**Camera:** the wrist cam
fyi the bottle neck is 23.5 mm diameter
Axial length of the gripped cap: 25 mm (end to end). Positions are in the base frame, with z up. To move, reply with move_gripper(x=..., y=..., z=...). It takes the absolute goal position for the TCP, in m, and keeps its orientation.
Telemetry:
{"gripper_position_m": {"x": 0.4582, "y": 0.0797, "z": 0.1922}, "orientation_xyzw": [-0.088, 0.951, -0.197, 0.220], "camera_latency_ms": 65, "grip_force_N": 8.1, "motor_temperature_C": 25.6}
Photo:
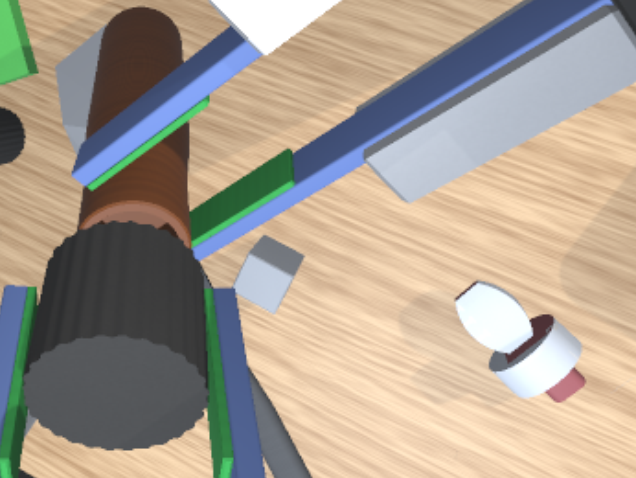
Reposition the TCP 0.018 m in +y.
move_gripper(x=0.4582, y=0.0977, z=0.1922)
